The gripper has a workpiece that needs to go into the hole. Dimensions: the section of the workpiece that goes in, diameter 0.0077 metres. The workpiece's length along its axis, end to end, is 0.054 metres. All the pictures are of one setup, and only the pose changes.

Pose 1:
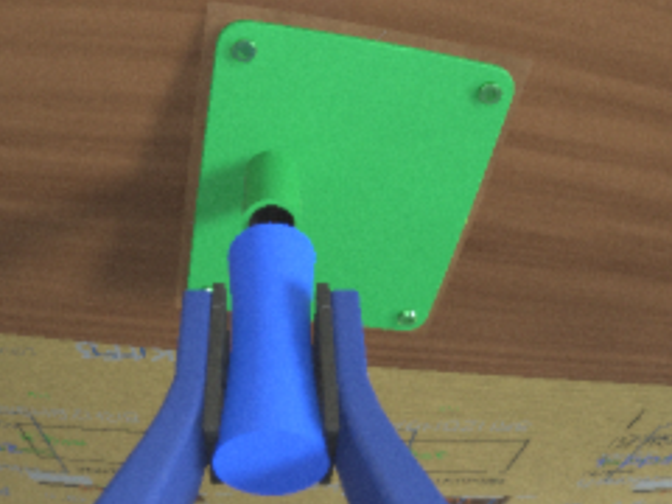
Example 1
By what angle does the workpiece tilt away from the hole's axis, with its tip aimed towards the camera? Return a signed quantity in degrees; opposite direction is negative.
0
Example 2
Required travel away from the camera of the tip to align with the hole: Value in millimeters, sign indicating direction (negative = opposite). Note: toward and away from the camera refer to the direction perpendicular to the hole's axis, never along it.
0.3
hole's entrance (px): (271, 224)
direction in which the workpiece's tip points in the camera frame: [0.00, -0.67, 0.74]

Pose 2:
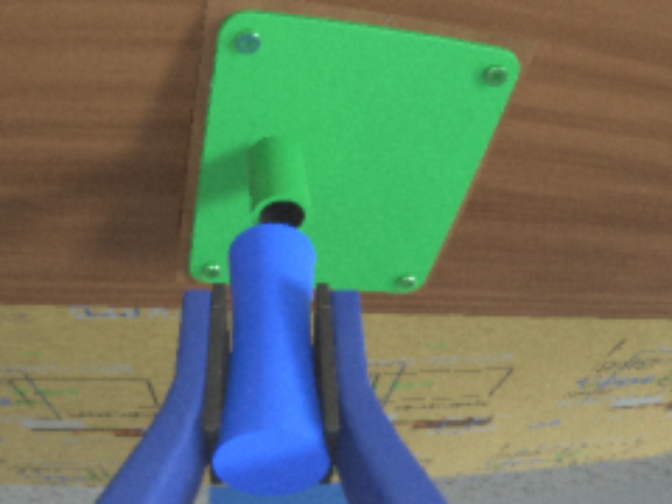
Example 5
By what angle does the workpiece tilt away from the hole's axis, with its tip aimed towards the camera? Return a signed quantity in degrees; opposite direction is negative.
-9
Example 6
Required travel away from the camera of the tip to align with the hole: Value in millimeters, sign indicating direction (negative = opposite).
-0.5
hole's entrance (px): (281, 217)
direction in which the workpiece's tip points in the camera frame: [0.00, -0.67, 0.74]

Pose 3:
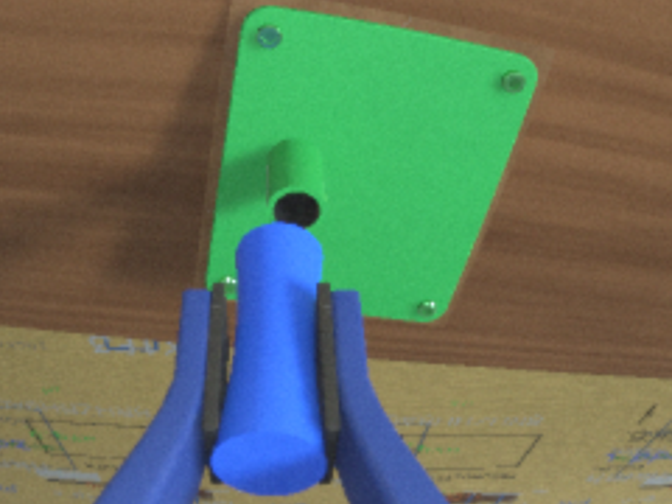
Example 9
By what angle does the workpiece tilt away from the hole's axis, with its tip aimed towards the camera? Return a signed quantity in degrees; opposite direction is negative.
0
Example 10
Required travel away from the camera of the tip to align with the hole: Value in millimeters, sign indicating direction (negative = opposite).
-2.1
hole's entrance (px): (296, 211)
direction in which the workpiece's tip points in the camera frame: [0.04, -0.68, 0.73]

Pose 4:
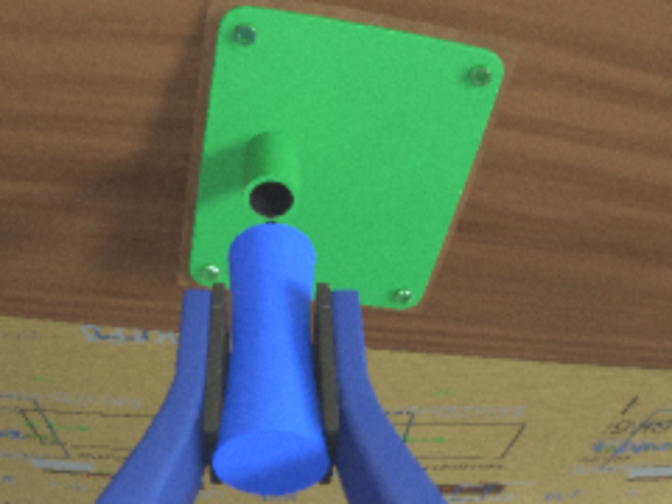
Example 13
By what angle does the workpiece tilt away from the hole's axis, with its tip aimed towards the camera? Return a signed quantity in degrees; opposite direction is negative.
0
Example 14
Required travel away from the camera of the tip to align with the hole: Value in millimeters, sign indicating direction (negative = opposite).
0.0
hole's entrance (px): (271, 199)
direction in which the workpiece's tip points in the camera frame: [0.00, -0.67, 0.74]
